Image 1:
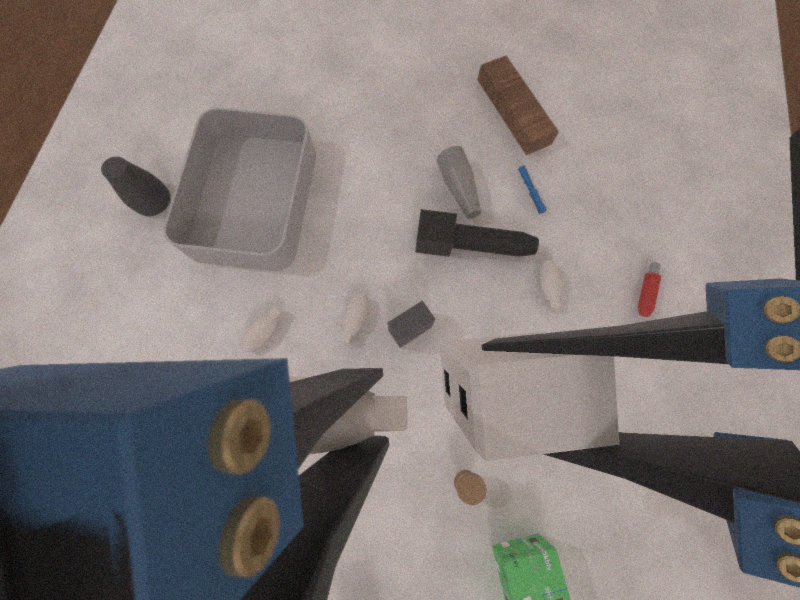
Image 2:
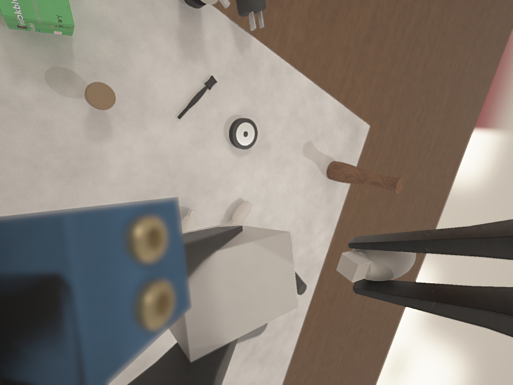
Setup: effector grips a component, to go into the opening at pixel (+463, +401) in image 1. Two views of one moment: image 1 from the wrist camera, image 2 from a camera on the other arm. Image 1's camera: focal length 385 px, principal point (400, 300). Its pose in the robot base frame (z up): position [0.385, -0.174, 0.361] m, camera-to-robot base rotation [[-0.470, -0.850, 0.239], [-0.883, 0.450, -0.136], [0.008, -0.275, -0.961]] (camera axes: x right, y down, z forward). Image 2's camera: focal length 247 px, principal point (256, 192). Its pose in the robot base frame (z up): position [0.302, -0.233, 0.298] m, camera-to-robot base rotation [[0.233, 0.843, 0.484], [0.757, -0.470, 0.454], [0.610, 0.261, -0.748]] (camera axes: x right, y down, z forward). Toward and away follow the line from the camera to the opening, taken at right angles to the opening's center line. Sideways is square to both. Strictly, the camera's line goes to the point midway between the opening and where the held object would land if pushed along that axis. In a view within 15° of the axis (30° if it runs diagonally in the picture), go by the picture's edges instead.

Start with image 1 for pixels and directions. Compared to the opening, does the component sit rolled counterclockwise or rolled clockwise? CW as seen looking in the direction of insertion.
counterclockwise
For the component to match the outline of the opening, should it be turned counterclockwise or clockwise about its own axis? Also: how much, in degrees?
23° clockwise
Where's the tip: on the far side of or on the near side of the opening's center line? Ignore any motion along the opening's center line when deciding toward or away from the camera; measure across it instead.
near side
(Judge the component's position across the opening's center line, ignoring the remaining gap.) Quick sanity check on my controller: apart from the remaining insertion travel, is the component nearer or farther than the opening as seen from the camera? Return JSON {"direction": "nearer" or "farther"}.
{"direction": "nearer"}
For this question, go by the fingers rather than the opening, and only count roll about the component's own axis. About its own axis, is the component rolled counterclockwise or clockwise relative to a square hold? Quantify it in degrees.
24° counterclockwise
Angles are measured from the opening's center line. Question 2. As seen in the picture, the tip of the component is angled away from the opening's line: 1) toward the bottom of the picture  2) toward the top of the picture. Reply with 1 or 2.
1
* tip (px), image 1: (405, 413)
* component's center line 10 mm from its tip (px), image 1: (368, 414)
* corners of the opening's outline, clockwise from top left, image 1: (458, 385), (465, 392), (467, 419), (460, 410)
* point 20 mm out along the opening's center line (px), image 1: (401, 408)
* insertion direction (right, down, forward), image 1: [0.99, -0.09, 0.08]
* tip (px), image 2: (346, 267)
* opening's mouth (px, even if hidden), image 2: (275, 260)
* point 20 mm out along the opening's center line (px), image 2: (309, 249)
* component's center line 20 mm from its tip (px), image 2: (374, 259)
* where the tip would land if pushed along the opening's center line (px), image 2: (311, 283)
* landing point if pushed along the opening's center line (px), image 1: (479, 405)
